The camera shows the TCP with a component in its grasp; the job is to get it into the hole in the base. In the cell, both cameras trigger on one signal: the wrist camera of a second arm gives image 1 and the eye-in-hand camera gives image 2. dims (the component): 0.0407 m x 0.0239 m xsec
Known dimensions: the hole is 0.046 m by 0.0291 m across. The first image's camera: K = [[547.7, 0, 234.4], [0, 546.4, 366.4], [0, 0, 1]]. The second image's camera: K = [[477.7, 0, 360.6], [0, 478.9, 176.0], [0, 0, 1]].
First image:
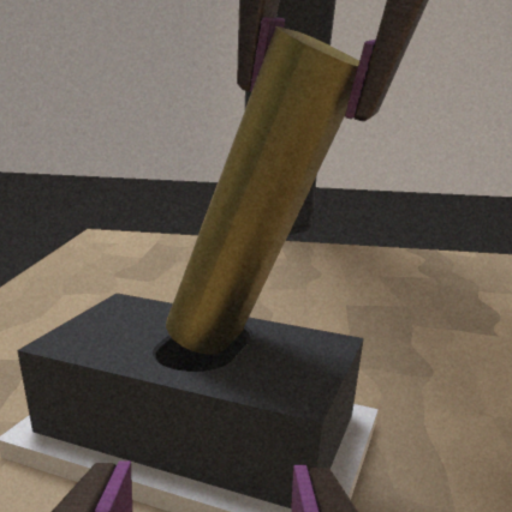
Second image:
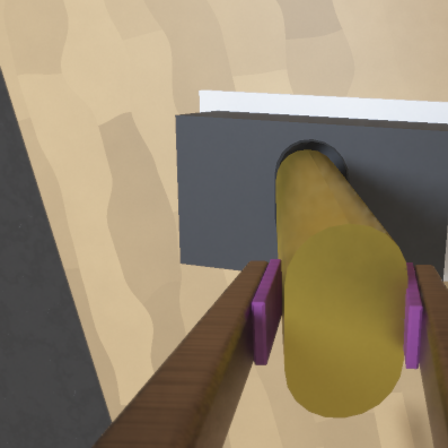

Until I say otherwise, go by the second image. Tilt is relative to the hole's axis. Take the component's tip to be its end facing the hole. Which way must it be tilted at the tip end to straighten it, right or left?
right
